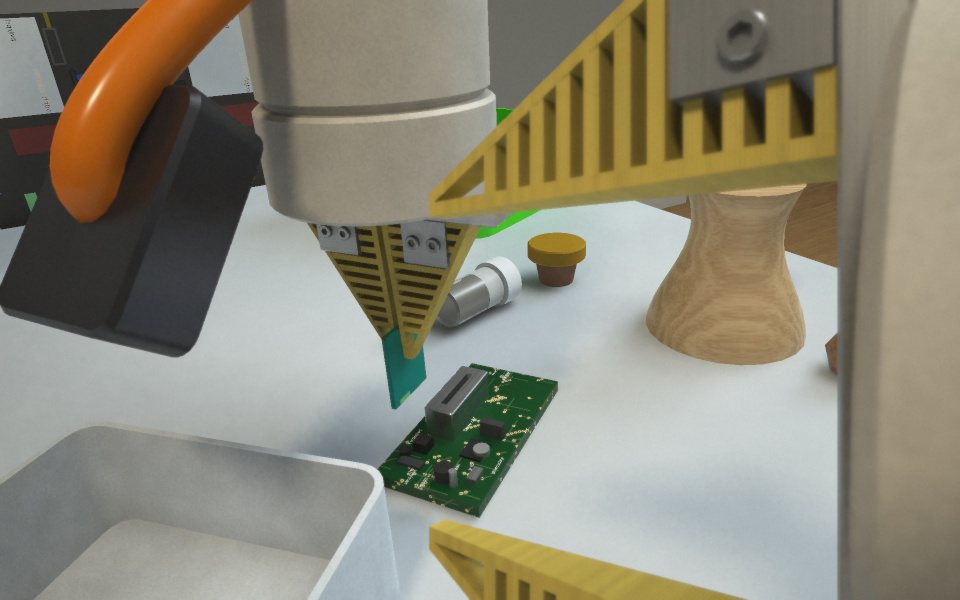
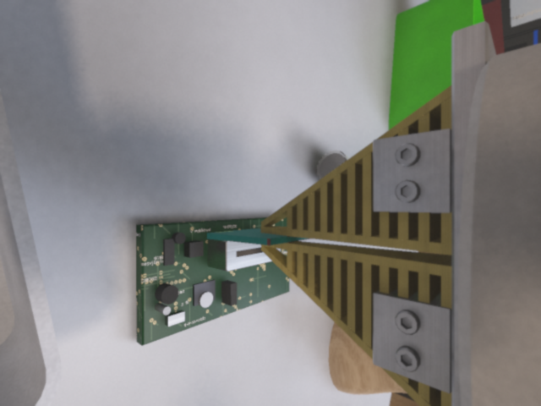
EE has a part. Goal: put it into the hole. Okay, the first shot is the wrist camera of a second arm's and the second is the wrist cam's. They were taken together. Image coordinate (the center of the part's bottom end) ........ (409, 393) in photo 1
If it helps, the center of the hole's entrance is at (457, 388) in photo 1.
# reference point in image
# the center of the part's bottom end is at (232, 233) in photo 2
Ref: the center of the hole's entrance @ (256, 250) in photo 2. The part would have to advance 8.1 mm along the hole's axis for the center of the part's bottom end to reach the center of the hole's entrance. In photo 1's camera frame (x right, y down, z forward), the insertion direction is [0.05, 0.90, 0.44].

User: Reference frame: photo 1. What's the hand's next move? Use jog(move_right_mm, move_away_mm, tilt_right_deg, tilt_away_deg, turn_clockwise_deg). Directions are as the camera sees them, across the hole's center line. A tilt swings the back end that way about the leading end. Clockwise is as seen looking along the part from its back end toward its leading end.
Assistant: jog(20.0, 12.0, 1, 0, 0)
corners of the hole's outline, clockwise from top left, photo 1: (467, 373), (472, 374), (446, 404), (440, 403)
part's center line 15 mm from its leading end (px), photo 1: (405, 361)
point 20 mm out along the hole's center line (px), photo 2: (288, 255)
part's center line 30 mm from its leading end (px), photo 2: (290, 237)
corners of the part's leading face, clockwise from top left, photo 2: (206, 233), (254, 228), (254, 233), (206, 238)
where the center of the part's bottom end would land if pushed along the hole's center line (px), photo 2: (220, 232)
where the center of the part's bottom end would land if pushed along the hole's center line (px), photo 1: (411, 409)

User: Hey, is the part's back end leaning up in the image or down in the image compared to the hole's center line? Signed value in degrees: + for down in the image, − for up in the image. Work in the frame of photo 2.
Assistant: -1

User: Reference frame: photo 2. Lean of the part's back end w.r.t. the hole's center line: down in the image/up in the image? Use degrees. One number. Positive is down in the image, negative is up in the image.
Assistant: -1
